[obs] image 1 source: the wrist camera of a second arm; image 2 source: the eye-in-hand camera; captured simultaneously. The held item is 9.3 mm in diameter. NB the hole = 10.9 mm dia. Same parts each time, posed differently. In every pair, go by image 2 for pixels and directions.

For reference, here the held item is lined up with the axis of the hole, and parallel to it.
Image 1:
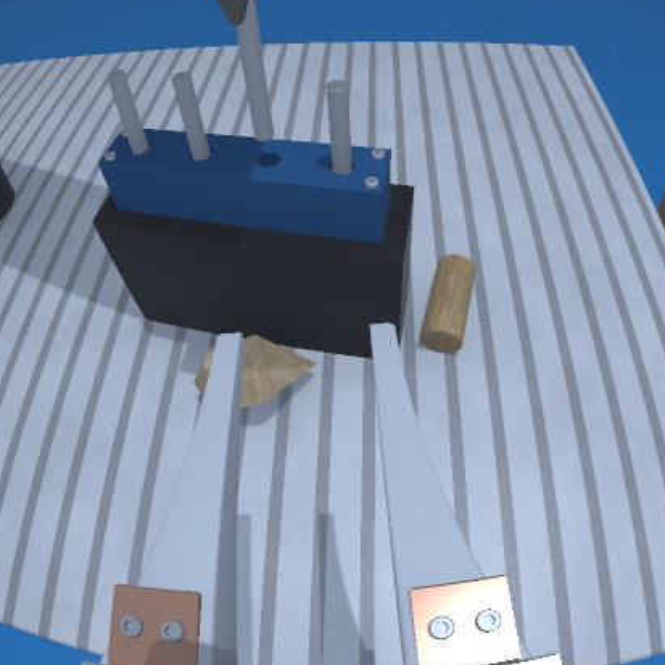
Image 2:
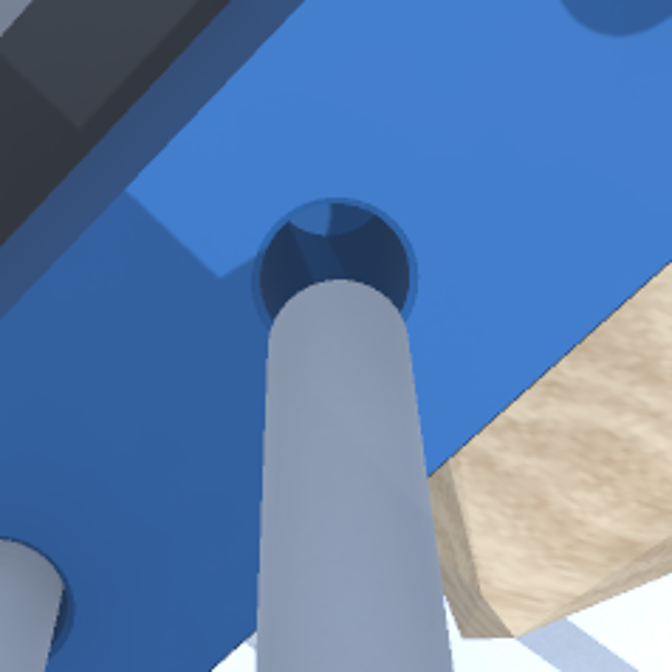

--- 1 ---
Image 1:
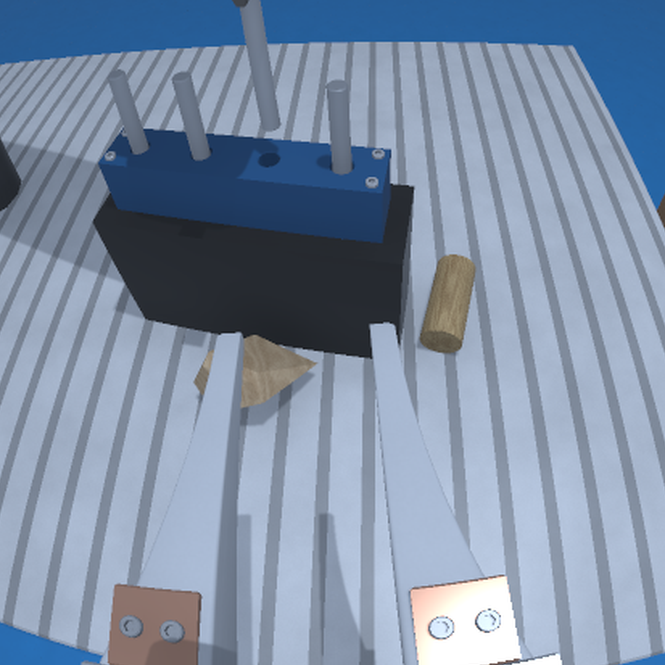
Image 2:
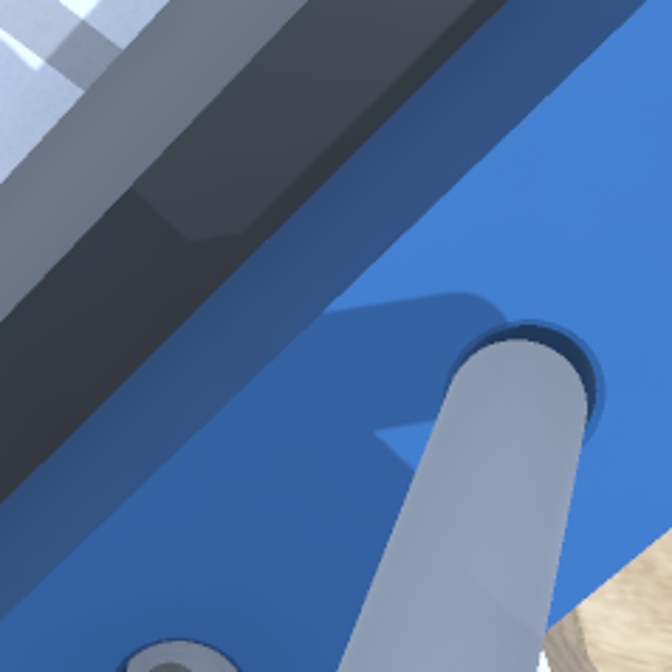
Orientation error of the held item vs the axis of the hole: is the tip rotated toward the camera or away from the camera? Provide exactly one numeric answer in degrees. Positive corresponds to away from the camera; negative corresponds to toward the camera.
6
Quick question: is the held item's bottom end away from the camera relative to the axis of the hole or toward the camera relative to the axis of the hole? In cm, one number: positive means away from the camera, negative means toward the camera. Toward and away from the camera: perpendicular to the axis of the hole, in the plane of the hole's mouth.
-0.56
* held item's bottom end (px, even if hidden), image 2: [516, 406]
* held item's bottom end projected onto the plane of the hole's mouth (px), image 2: [497, 331]

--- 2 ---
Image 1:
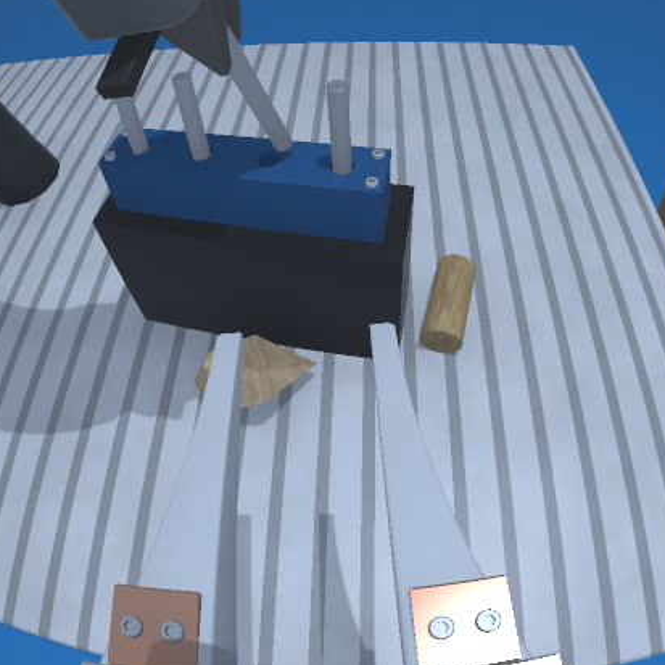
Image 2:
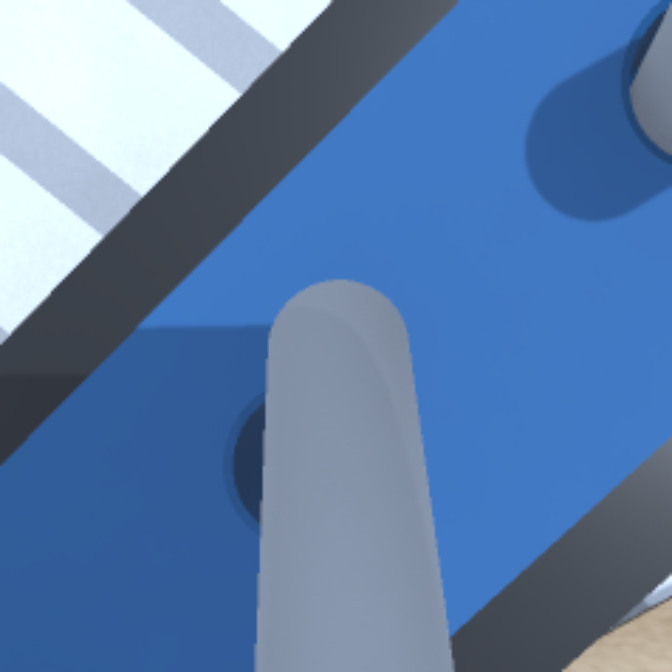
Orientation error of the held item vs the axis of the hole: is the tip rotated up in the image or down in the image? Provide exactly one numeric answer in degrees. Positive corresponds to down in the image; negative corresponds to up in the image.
-18
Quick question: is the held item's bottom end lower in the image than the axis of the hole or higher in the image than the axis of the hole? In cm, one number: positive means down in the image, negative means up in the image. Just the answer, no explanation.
-0.82
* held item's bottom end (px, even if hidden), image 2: [338, 346]
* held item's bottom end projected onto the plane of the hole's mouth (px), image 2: [345, 346]

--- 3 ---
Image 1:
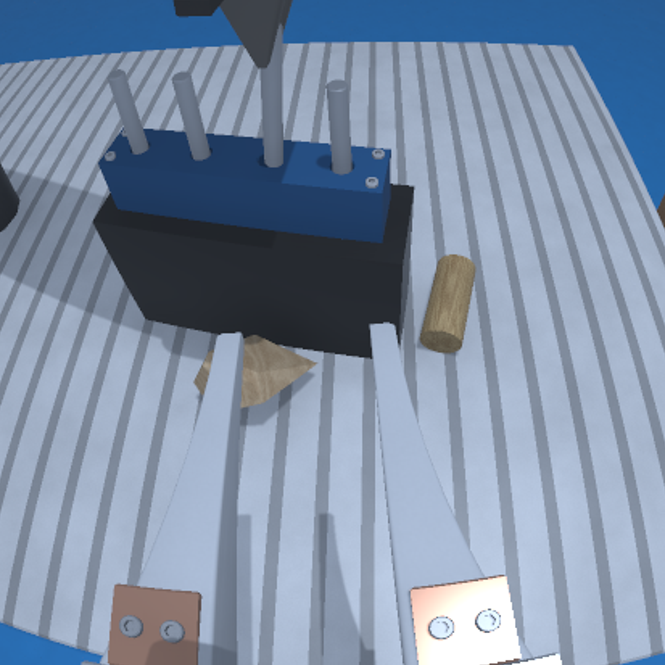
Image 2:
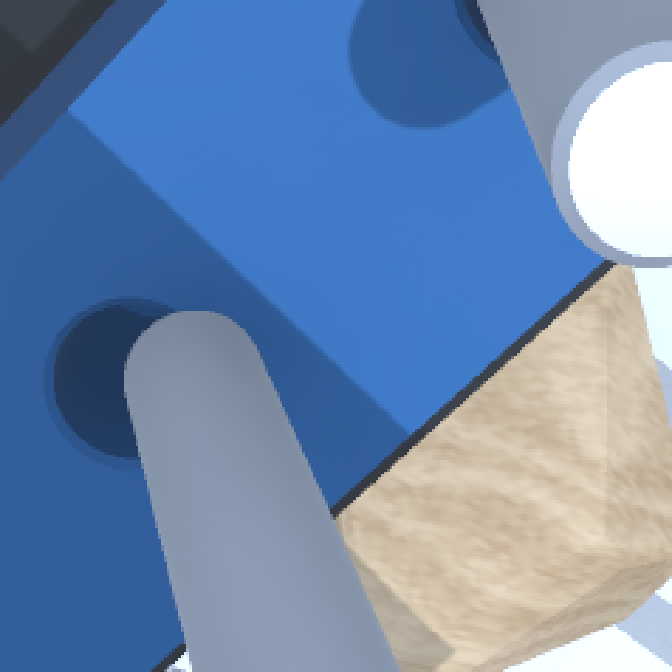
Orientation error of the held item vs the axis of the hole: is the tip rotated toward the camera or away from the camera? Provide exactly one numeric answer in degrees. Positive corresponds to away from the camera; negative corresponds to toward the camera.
3
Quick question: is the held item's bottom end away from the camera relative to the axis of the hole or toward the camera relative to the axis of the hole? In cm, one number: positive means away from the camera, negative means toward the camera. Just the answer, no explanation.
-0.17
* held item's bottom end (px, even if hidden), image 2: [192, 376]
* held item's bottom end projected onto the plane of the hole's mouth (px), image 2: [193, 372]
